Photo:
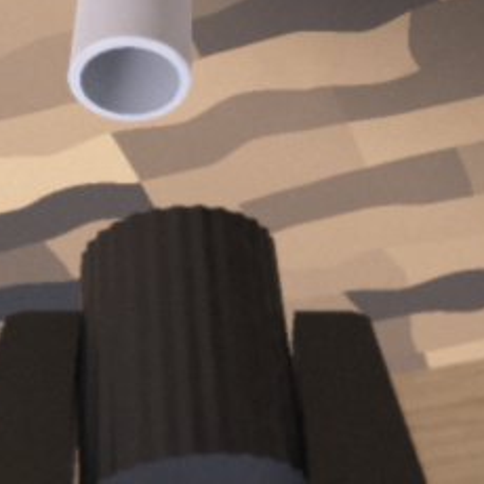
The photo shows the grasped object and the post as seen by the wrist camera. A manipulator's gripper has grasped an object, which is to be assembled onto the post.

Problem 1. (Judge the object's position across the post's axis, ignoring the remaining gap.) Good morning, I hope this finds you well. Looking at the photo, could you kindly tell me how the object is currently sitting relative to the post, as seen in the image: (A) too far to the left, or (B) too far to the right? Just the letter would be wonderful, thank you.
B
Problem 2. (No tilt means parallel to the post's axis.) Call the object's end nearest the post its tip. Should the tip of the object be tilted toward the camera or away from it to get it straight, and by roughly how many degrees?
Away from the camera, 5°
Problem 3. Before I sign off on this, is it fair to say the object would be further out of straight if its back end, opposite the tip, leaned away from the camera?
Yes
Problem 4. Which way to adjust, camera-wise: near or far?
Near.
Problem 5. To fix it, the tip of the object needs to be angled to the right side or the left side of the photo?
It needs to be angled to the right side.
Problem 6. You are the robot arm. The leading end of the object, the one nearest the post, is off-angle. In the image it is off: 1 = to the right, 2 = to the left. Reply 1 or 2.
2
